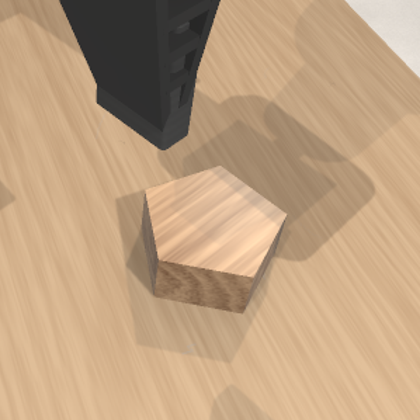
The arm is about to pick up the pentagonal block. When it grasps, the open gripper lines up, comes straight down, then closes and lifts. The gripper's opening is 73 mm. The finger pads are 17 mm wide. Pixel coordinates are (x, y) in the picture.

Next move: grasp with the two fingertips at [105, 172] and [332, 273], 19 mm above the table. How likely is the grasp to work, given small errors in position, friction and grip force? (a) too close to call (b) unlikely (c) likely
a
